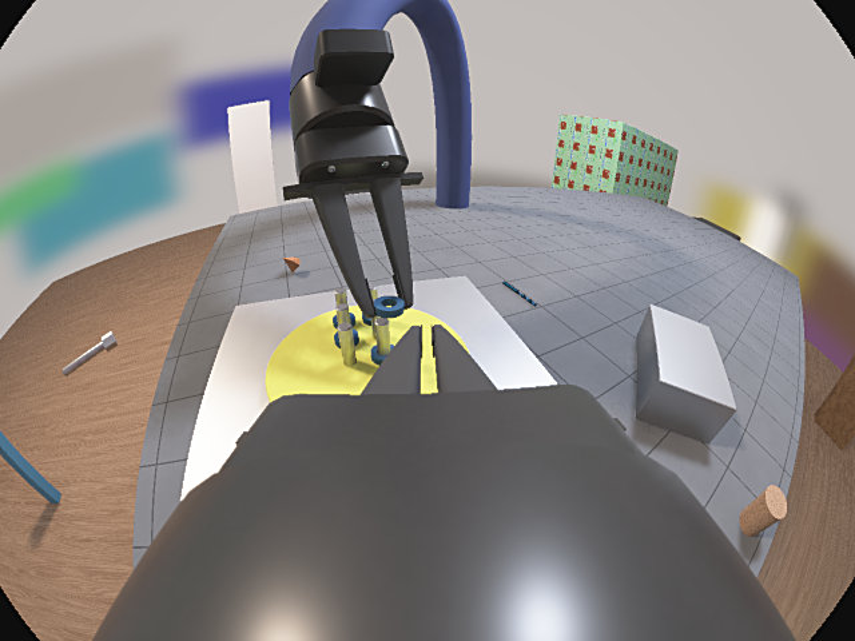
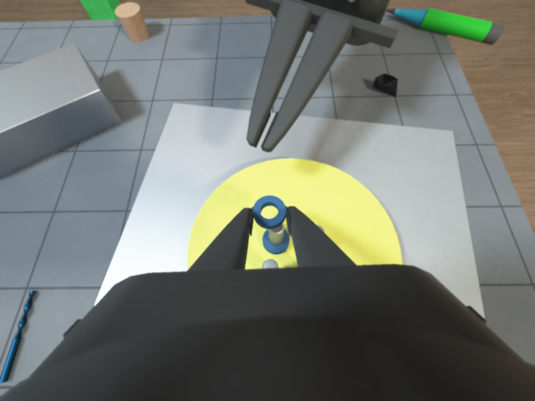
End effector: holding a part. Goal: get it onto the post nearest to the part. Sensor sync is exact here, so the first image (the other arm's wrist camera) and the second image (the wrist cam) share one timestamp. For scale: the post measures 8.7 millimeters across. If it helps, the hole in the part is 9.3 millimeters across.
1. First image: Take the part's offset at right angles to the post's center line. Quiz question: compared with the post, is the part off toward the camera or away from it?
Toward it
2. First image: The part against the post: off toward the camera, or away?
toward the camera
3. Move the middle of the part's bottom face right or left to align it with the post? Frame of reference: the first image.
Left
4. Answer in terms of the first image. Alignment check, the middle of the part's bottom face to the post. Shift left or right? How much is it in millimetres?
Left, 4 mm
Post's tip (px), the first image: (381, 320)
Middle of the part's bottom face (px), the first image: (389, 310)
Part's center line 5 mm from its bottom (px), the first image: (389, 303)
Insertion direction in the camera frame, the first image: [-0.02, 0.83, 0.56]
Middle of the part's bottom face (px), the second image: (269, 213)
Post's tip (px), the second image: (276, 226)
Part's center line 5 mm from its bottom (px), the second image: (269, 210)
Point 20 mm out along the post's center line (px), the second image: (276, 212)
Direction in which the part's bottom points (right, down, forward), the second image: [0.06, 0.43, 0.90]
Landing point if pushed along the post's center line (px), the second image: (270, 219)
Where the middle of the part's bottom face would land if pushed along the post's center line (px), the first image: (389, 322)
